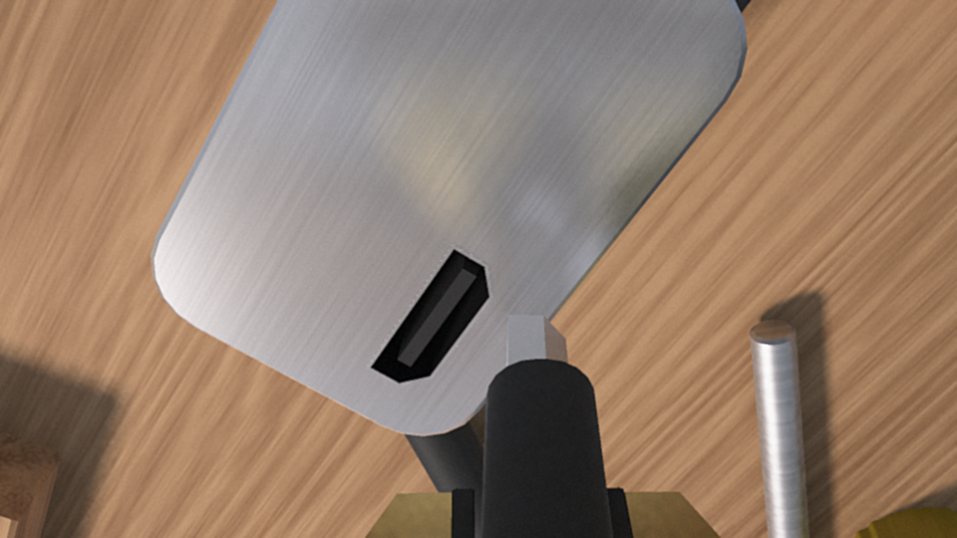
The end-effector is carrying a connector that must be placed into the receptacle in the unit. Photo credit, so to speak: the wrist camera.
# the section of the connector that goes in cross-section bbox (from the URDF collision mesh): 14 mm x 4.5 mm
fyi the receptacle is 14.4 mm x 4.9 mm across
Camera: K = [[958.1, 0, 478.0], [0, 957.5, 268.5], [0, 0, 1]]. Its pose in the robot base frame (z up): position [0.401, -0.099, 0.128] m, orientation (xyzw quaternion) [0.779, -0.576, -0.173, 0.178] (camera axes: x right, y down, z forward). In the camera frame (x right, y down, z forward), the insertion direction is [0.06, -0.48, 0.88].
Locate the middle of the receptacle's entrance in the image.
[434, 323]

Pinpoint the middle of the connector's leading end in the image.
[534, 388]

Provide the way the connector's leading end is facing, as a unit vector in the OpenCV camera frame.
[0.03, -0.49, 0.87]

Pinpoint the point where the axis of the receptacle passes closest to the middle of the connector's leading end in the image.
[424, 375]

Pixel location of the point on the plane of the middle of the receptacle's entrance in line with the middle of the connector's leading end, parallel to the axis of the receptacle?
[535, 335]

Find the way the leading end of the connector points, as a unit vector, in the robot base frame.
[0.01, 0.04, -1.00]

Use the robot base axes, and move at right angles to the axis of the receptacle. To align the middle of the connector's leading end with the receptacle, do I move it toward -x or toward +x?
-x

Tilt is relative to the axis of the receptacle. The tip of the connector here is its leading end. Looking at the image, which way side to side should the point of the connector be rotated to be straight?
Right

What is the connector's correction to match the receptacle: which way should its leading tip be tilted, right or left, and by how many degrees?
Right, 2 degrees

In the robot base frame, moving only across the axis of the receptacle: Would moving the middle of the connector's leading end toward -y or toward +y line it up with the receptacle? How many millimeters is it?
8.6 mm +y

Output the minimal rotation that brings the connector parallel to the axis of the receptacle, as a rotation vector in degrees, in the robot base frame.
[-2, 1, 0]

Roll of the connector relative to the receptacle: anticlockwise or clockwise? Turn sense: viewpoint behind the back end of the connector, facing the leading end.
Anticlockwise

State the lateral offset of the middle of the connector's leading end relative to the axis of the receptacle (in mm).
8.8
